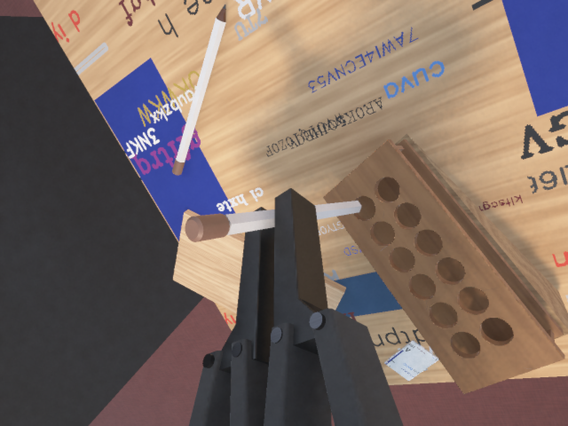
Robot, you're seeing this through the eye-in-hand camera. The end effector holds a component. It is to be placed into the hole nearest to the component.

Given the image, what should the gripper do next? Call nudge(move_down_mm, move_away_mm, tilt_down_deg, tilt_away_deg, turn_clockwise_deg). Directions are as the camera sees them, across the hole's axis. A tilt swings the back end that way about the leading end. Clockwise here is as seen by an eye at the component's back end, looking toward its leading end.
nudge(1.9, -0.5, 4, 4, 0)

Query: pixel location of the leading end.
(361, 205)

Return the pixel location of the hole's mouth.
(363, 208)

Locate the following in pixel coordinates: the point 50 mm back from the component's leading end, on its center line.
(324, 211)

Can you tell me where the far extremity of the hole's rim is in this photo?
(353, 212)

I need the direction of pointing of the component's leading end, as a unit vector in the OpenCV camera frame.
[0.55, -0.06, 0.83]

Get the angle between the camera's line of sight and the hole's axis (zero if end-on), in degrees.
25°

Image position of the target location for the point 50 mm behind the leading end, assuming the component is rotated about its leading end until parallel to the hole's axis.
(321, 220)

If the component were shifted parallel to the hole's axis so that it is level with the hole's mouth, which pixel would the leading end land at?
(361, 205)
